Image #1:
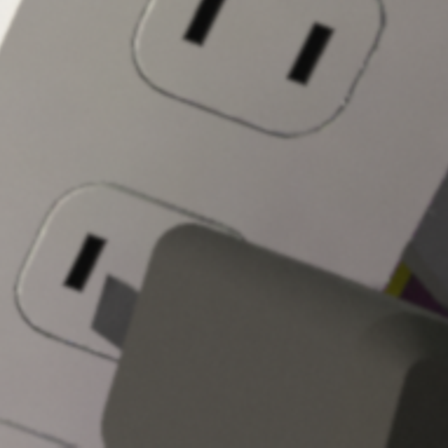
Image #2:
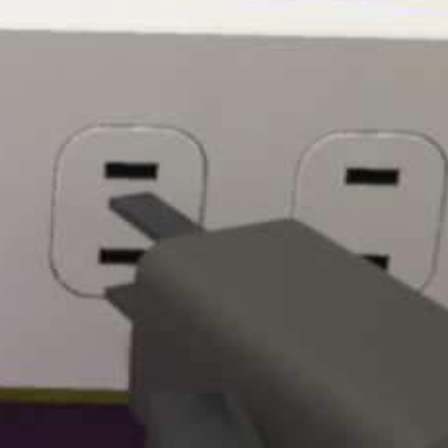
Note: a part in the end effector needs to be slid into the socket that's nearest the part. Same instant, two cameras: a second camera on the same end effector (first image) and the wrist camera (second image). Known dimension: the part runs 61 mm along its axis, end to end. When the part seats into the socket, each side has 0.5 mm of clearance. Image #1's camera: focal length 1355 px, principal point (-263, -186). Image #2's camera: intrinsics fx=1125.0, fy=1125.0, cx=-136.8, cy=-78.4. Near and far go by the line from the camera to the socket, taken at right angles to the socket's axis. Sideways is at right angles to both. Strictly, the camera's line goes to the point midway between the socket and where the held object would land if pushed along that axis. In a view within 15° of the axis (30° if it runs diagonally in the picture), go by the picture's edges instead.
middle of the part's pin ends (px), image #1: (155, 321)
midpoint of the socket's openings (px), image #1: (135, 281)
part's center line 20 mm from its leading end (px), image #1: (233, 370)
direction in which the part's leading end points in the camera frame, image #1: [-0.07, 0.13, 0.99]
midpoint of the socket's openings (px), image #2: (128, 214)
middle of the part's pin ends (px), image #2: (125, 243)
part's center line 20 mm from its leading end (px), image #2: (219, 317)
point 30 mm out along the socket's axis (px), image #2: (186, 335)
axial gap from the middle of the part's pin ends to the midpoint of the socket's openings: 5 mm
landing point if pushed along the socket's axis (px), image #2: (117, 225)
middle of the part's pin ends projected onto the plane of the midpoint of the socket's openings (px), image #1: (144, 296)
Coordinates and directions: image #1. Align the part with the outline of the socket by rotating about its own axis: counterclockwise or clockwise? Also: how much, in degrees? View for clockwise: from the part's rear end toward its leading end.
0°
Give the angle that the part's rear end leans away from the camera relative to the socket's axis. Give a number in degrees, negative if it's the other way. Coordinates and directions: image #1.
-15
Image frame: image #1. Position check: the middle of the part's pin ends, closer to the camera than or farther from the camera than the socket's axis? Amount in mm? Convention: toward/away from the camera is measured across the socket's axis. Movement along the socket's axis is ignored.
2 mm farther
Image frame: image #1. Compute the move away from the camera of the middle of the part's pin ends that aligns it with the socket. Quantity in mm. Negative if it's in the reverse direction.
-2
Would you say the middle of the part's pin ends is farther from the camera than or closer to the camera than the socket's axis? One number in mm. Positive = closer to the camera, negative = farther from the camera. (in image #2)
-1
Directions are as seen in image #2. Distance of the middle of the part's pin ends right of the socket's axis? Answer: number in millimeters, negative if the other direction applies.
-2
